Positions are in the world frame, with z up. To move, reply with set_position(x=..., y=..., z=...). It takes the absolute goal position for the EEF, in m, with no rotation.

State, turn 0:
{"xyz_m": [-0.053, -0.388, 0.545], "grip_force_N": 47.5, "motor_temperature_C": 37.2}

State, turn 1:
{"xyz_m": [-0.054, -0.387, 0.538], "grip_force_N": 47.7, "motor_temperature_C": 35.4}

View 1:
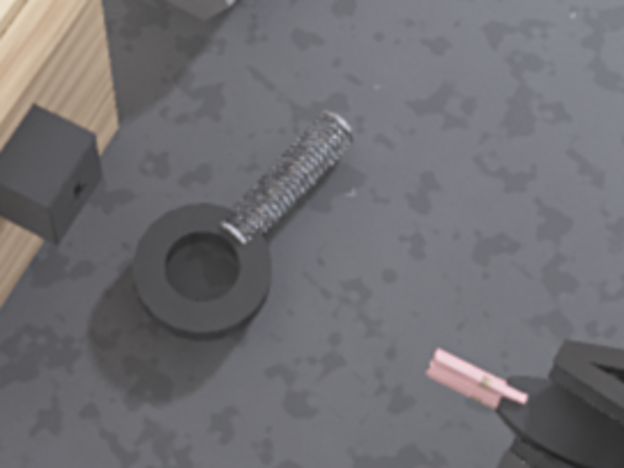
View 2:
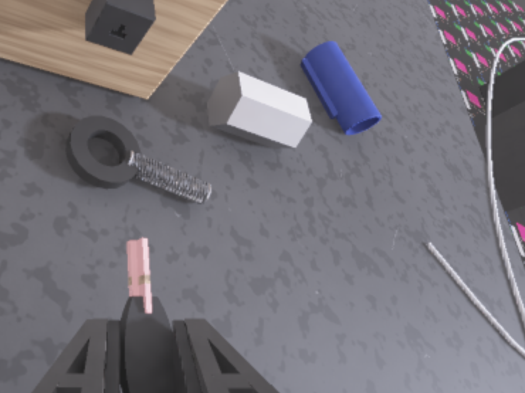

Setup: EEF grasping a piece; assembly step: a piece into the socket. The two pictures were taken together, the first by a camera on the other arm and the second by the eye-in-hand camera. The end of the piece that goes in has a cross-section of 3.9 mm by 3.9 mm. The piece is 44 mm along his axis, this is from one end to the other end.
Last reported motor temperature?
35.4 C

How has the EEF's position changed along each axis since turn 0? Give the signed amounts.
[-0.001, 0.001, -0.007]
